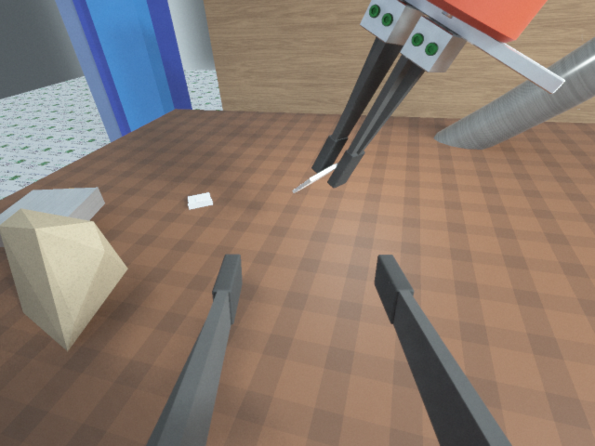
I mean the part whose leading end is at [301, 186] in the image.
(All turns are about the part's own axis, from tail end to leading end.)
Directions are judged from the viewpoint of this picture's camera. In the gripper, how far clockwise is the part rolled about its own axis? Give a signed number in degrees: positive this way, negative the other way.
24
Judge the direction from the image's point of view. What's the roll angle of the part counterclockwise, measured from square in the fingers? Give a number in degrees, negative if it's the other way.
-24
